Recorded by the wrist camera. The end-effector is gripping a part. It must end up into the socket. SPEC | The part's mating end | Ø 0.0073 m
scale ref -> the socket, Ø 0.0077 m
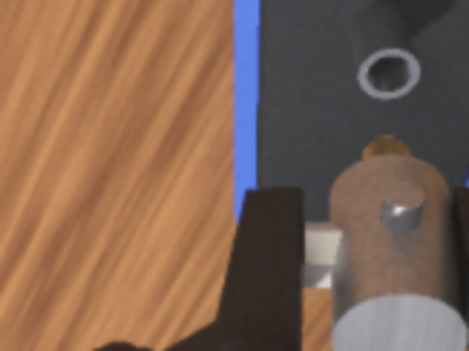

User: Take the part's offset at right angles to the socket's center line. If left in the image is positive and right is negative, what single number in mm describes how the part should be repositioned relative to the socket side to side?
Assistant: -3.1 mm

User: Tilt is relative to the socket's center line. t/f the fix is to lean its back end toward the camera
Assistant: false

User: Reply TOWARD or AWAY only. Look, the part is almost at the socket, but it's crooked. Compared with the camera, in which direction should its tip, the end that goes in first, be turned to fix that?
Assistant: TOWARD

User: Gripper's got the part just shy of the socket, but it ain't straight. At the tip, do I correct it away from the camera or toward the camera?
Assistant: Toward

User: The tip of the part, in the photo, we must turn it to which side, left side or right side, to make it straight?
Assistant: left
